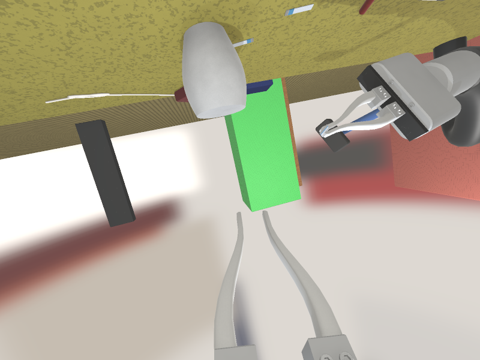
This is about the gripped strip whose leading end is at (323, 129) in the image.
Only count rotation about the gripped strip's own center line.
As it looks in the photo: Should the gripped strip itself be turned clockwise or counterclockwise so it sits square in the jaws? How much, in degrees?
clockwise, 17°
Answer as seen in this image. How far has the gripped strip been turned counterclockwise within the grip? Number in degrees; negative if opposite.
17
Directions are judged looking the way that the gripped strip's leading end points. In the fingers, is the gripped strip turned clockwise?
yes
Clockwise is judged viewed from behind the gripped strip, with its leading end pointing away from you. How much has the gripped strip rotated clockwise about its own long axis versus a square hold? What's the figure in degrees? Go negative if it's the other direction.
17
